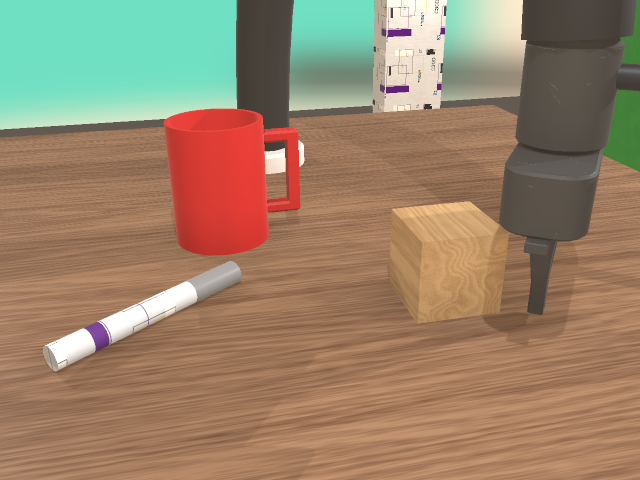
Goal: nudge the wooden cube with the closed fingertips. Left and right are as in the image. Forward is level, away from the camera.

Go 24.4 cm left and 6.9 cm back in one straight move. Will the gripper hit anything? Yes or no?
Yes
